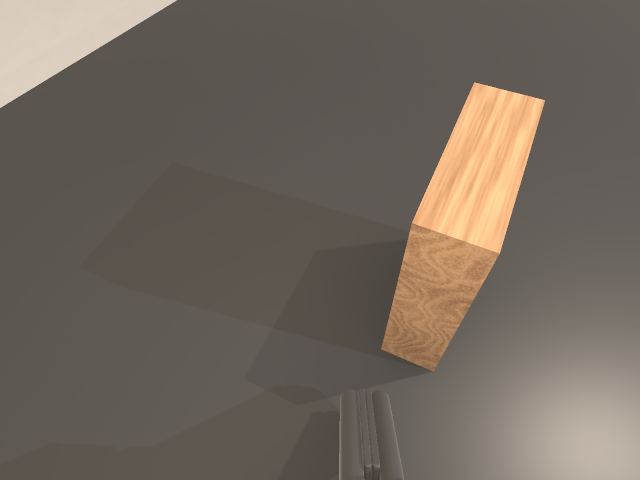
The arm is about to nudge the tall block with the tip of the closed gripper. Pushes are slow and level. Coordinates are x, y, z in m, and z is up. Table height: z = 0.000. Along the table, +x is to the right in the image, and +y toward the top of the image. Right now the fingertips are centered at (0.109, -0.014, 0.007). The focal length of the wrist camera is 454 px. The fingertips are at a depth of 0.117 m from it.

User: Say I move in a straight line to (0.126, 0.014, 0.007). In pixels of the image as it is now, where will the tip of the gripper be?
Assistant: (416, 318)

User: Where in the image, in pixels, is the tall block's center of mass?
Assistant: (451, 242)

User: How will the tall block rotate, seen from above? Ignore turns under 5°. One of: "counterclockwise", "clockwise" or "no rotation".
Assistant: no rotation
